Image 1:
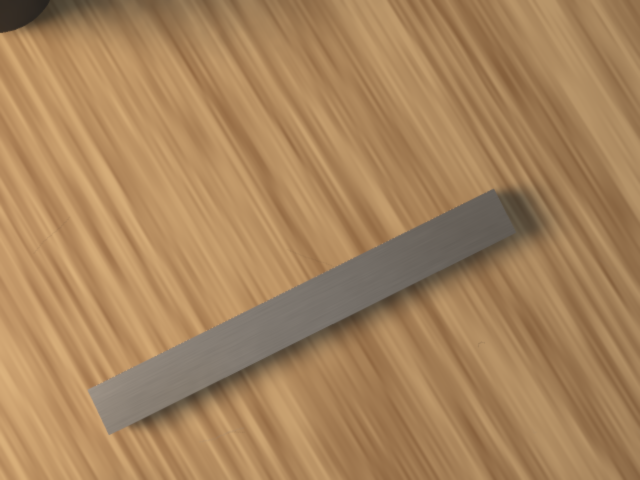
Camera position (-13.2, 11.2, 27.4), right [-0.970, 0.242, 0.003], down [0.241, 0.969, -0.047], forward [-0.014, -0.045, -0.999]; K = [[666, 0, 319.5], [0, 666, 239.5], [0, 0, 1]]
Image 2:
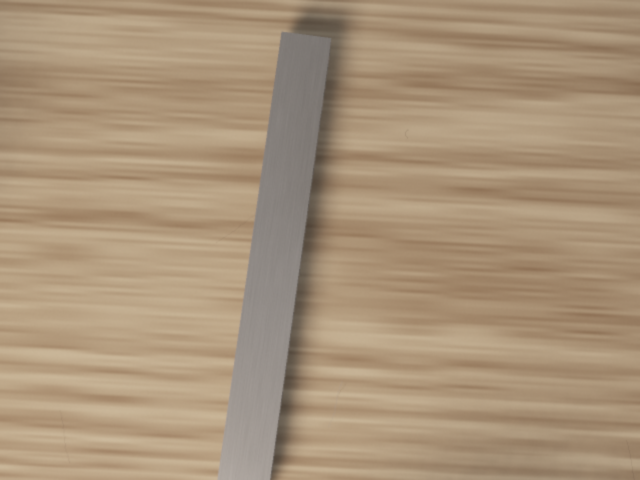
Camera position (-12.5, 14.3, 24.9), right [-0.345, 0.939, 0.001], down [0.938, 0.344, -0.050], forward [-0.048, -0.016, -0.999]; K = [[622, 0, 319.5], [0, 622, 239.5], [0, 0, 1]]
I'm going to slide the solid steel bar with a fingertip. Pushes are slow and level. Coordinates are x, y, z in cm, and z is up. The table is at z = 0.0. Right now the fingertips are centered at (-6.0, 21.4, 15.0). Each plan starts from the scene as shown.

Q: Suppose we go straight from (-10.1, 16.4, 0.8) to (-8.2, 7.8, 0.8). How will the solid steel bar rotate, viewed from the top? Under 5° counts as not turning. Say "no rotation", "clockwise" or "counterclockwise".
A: clockwise

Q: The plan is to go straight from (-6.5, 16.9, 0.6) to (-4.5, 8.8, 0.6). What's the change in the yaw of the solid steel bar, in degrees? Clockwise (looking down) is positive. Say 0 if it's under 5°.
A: 37

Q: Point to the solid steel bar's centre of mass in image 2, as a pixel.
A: (275, 262)

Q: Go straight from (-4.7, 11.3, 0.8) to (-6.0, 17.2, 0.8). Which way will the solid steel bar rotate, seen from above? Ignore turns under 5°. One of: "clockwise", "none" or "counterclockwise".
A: counterclockwise

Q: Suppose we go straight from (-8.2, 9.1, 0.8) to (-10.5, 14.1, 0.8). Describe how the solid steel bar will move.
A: It slides, and turns counterclockwise by about 20° (seen from above).

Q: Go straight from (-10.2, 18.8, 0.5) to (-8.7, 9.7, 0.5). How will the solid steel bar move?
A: It slides, and turns clockwise by about 35° (seen from above).

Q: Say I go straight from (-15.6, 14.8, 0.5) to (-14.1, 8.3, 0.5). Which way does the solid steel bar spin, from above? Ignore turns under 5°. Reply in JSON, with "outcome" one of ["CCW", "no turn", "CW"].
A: {"outcome": "CCW"}

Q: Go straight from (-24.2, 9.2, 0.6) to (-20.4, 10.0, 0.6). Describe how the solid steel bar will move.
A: It slides along with almost no turn.

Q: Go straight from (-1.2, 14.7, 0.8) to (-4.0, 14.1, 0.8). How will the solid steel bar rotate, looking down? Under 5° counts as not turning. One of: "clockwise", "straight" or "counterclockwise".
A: straight
